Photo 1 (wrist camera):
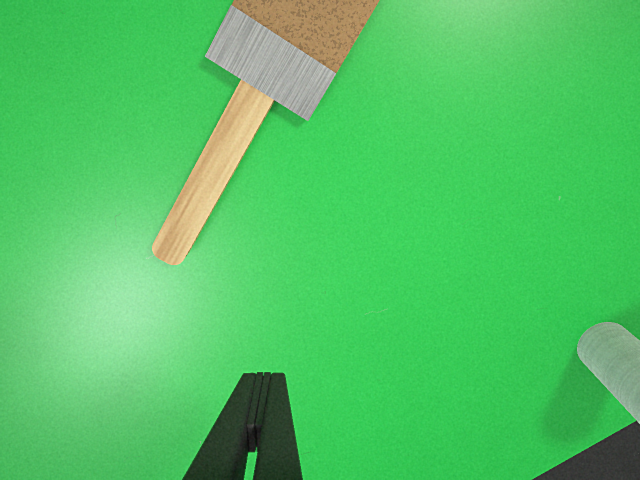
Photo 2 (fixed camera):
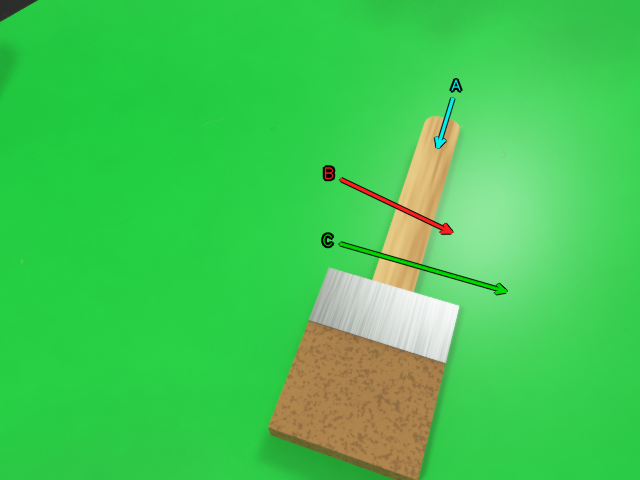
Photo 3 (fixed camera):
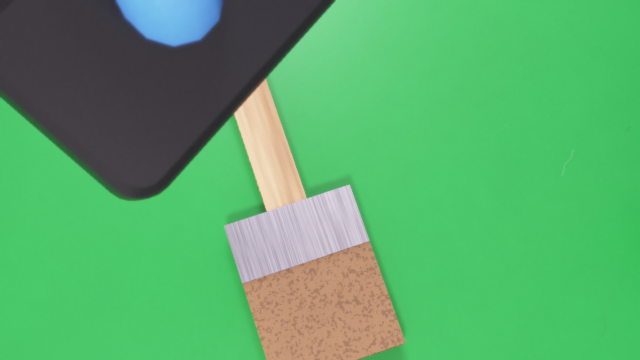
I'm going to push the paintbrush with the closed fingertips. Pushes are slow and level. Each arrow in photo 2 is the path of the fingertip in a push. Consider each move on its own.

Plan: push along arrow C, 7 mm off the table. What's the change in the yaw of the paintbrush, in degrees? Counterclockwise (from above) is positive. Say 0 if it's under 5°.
-42

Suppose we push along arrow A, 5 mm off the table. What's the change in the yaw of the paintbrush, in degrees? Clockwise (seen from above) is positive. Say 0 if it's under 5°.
0
